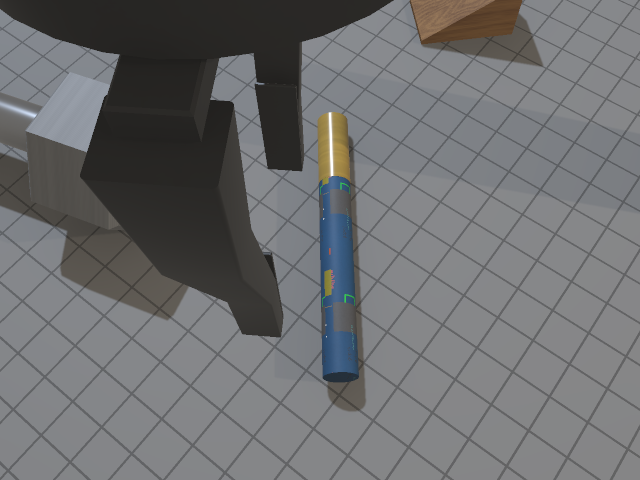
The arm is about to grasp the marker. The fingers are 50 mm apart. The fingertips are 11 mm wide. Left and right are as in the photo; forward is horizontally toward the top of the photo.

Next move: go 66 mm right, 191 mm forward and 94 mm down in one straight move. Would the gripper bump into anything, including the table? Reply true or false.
false
